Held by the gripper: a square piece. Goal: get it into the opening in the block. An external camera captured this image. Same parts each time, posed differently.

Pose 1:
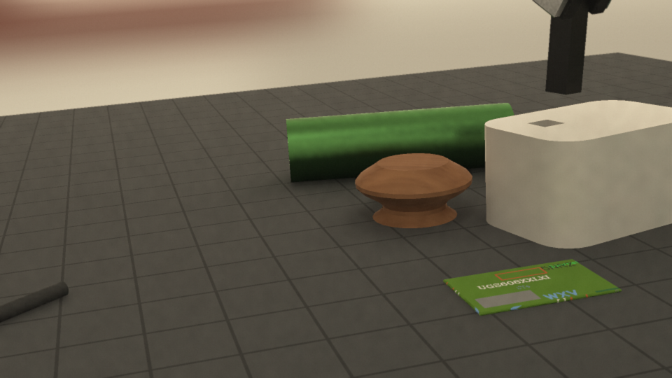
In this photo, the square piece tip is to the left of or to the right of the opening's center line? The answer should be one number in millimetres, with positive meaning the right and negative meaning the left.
6

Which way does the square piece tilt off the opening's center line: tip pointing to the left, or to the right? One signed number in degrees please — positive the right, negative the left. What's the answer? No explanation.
-4

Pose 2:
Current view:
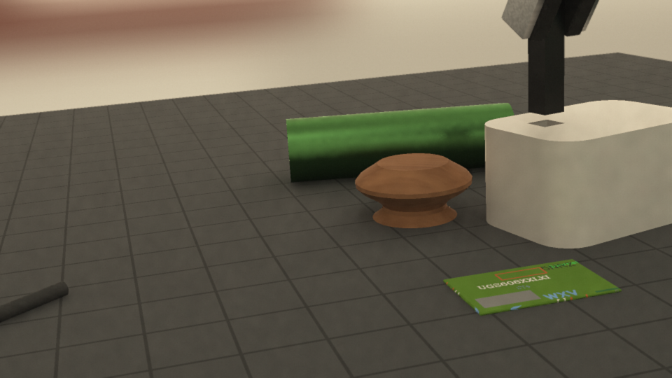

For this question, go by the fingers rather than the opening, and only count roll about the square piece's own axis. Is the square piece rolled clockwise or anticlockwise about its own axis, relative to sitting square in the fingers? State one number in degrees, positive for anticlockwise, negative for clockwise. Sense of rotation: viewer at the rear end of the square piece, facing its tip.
0

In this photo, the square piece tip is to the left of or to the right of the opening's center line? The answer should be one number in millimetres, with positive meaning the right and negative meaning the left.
0

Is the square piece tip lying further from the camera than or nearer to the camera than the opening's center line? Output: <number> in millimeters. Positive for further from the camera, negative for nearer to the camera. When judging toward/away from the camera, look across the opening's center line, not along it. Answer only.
0

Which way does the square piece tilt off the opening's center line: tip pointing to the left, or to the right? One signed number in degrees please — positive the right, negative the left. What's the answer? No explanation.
0

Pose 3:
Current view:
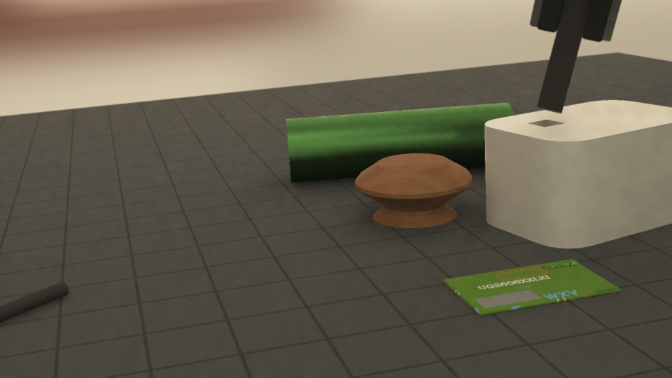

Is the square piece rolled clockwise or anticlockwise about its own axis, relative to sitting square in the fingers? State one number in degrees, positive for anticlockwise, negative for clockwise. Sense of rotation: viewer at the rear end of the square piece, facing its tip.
1

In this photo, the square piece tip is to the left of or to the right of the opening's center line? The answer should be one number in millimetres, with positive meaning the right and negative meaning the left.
1

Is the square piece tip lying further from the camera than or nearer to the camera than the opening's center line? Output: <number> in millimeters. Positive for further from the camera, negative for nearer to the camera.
1

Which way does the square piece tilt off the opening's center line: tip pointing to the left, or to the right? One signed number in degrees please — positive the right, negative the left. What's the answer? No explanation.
-14
